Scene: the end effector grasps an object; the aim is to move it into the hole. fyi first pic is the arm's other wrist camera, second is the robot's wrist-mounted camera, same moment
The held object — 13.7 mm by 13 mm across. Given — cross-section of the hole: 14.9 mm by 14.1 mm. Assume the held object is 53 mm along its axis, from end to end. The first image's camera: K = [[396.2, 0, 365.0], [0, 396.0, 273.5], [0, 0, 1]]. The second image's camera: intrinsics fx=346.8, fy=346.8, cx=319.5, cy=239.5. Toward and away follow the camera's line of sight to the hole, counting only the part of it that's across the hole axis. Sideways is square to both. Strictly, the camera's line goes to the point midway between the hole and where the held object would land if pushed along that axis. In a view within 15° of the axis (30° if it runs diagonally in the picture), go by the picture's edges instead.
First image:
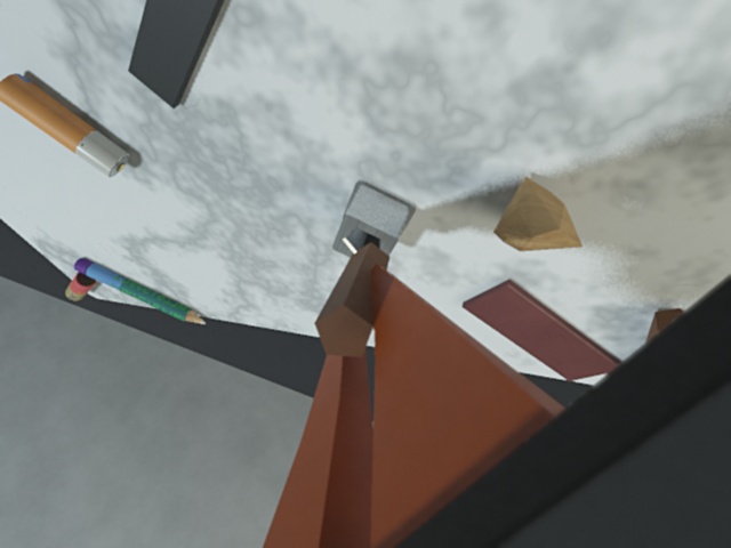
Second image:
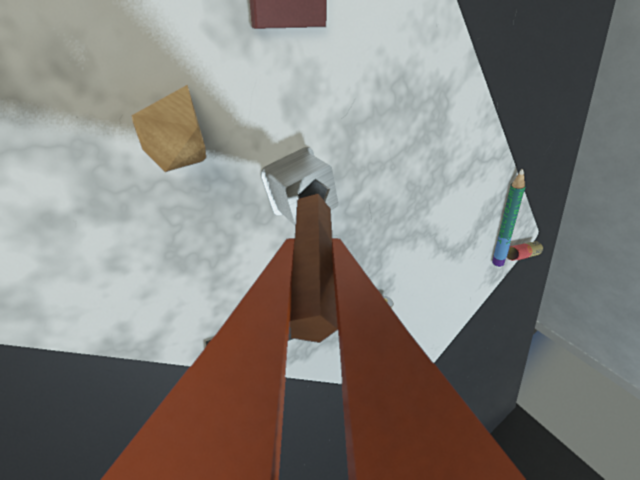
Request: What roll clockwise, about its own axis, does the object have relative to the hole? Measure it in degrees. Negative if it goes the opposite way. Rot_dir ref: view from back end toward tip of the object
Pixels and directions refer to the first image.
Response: +11
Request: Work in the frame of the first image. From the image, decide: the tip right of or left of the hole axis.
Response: Right
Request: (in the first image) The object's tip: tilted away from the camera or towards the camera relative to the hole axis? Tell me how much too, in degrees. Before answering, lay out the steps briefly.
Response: If it were straight, the object would be seen about 52° from end-on
It's seen about 19° from end-on
Its back end leans 52 - 19 = 33° towards the camera, so its tip points away from the camera
Answer: Away, 33 deg
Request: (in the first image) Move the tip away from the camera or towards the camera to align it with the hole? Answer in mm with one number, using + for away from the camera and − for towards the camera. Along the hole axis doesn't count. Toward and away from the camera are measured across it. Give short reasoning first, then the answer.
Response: The first image: tip at [370, 261], hole at [363, 244]
The second image: tip at [312, 208], hole at [313, 197]
Let g be the gap along the axis, d the offset away from the first image's camera, and s the offset to the right in the first image
s ≈ 5.1 mm
In the first image it looks 4.6 mm out along the axis: 0.77 g + 0.64 d - 0.01 s = 4.6
In the second image it looks 3.7 mm across the axis (down is positive): -0.87 d - 0.49 s = 3.7
Solving: g = 12.0 mm, d = -7.1 mm
Answer: +7.1
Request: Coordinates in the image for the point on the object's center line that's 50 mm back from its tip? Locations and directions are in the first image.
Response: [346, 326]
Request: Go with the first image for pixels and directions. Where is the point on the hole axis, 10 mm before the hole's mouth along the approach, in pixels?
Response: [354, 263]
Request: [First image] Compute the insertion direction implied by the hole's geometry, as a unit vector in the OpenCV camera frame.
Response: [0.32, -0.74, 0.59]
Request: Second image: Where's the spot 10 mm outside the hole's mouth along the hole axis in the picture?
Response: [326, 207]
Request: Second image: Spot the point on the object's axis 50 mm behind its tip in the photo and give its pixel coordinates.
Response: [311, 319]
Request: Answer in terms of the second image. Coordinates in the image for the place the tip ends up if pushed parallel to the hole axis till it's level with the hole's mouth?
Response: [296, 196]
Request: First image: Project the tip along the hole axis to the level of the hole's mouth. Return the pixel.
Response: [380, 238]
